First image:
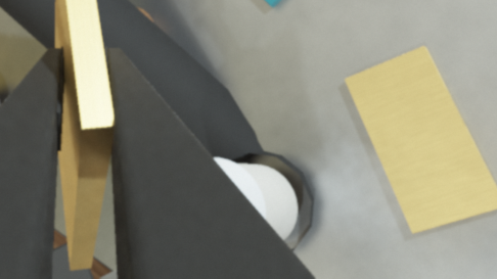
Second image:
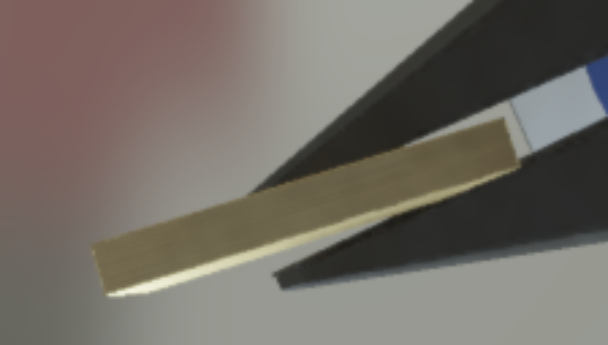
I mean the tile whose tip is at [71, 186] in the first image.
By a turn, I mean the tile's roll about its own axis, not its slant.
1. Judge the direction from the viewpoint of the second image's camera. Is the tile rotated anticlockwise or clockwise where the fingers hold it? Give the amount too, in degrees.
clockwise, 7°
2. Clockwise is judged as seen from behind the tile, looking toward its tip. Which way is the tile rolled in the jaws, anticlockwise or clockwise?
anticlockwise
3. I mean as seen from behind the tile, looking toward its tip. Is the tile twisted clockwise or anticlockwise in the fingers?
anticlockwise
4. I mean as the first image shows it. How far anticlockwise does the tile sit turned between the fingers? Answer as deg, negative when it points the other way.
7
